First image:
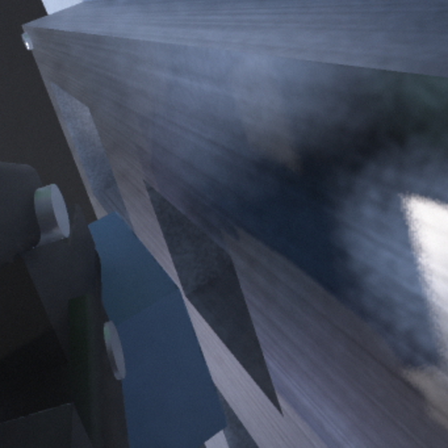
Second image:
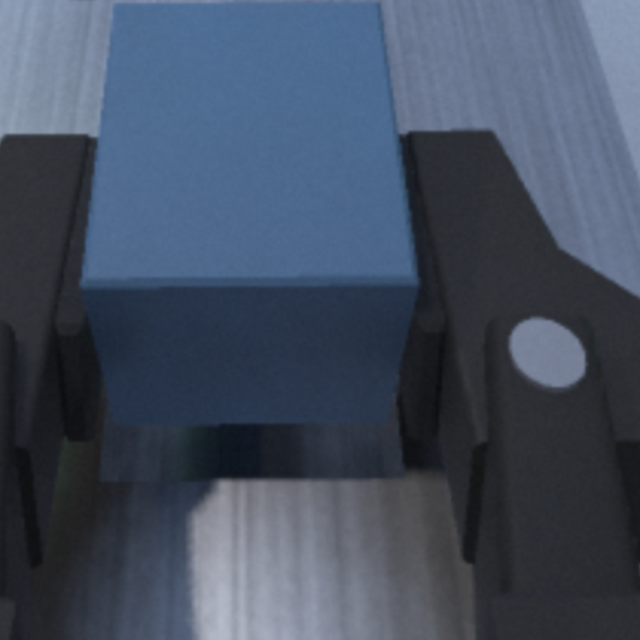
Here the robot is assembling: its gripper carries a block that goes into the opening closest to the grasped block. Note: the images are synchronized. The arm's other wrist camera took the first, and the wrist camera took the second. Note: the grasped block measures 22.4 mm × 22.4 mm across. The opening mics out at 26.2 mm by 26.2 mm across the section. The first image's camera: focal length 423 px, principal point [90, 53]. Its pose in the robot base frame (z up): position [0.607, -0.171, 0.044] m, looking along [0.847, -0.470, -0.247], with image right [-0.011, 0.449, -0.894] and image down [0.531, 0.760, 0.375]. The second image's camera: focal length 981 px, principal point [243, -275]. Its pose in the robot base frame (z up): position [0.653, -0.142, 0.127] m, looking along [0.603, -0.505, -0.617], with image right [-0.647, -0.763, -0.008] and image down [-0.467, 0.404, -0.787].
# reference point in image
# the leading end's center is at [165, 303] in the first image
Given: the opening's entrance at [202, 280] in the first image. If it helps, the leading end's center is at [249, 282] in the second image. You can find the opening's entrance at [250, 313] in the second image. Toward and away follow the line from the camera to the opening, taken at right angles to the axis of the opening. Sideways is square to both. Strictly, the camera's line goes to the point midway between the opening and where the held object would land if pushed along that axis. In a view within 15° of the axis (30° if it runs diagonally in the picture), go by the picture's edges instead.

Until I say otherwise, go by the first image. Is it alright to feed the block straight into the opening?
Yes. It's lined up and straight, so guide it straight in.
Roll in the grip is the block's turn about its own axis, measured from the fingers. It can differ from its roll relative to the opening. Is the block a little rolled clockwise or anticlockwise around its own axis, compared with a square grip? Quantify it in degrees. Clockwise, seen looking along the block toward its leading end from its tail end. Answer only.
0 degrees
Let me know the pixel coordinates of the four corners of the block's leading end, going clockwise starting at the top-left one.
[117, 212], [179, 288], [226, 419], [156, 313]
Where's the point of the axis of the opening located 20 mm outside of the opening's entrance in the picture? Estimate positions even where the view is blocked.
[90, 349]
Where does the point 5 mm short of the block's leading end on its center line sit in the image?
[137, 320]
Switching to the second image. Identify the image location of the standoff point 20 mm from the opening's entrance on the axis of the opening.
[249, 213]
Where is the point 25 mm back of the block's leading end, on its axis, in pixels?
[248, 138]
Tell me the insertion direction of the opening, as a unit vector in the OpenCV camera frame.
[0.01, 0.79, 0.62]
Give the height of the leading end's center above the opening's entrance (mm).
6.9 mm
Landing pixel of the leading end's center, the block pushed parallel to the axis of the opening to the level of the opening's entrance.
[250, 313]
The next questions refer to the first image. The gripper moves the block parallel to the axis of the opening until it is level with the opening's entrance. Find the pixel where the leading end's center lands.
[202, 280]
